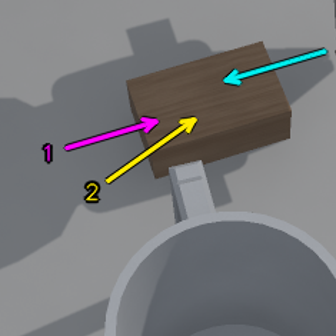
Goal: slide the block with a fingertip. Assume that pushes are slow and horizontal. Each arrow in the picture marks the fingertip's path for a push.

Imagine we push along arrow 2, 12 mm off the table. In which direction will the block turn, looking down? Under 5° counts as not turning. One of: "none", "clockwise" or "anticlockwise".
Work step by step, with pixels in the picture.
The push goes from (108, 180) to (193, 119).
In the picture, it goes mostly right.
The center of mass is at (208, 109).
The push's line passes through the center of mass.
Pushing right, through the center of mass, slides it with almost no turn.
Answer: none
